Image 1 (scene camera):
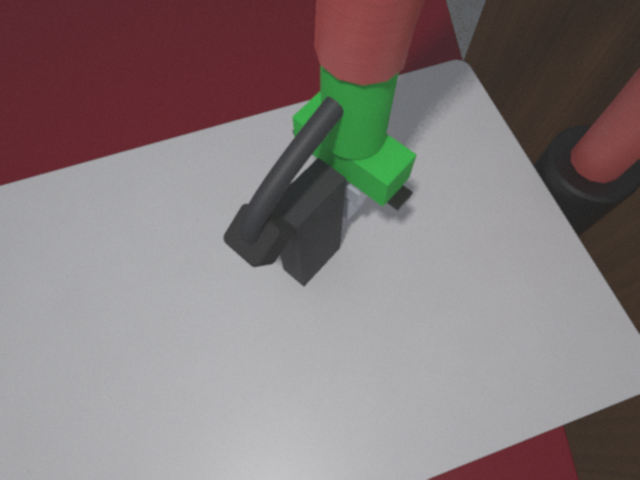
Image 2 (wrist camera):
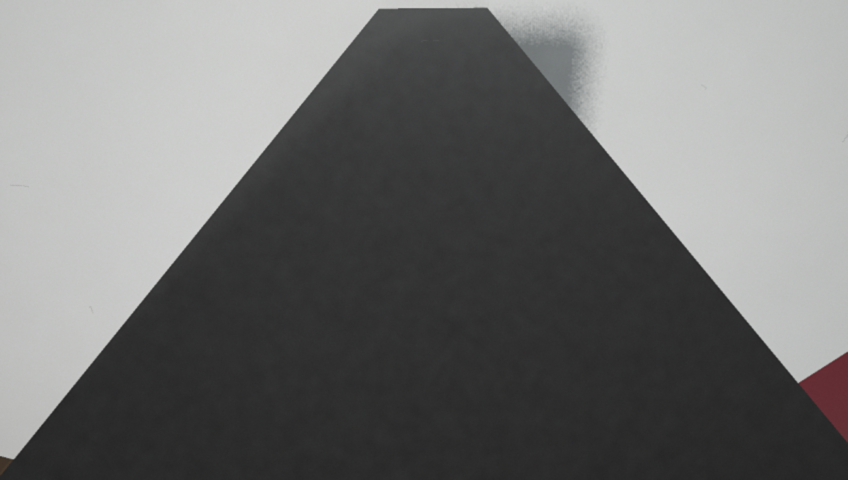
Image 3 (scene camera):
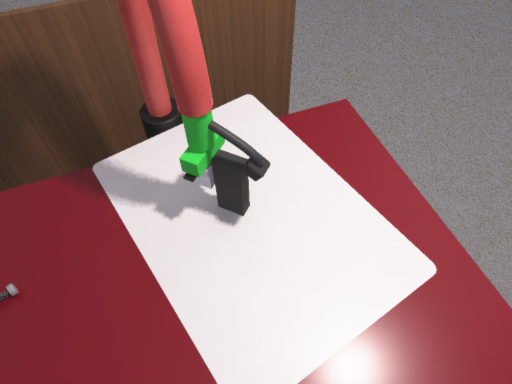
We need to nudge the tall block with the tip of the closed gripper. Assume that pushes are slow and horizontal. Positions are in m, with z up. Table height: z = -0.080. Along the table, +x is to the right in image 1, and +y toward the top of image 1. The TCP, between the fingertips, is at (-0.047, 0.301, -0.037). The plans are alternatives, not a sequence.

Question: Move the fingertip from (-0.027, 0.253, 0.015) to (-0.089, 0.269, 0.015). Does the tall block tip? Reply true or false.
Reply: true

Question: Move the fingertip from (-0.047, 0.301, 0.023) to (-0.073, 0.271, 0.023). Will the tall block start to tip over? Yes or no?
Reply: Yes

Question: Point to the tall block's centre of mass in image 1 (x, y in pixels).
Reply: (310, 230)

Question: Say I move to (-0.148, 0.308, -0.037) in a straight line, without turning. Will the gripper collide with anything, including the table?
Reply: Yes

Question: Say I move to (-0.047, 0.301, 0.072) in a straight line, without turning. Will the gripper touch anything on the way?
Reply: No.

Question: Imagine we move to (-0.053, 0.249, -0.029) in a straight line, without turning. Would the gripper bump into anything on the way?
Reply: Yes
